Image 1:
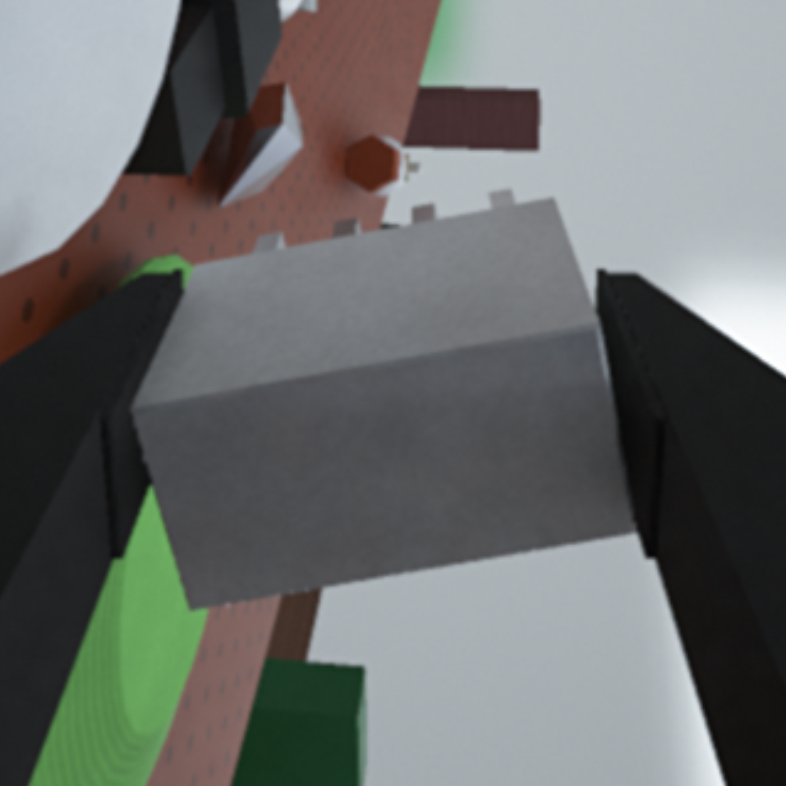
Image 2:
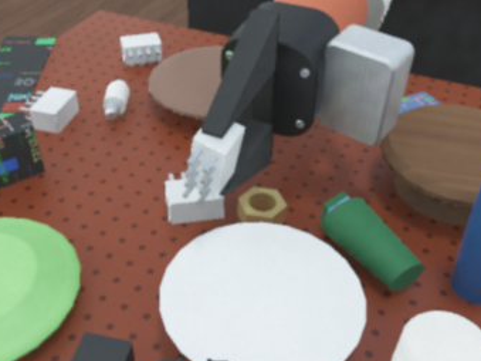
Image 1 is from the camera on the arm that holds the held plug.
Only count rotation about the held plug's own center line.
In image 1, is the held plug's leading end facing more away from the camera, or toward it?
Away

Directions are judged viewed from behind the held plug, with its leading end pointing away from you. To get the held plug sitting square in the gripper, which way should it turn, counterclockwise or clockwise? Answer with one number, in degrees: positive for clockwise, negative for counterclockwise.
12

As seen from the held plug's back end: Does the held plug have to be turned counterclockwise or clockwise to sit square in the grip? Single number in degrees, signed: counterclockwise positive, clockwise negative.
-12

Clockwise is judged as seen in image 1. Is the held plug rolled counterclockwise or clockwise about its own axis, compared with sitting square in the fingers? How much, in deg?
Counterclockwise, 12°
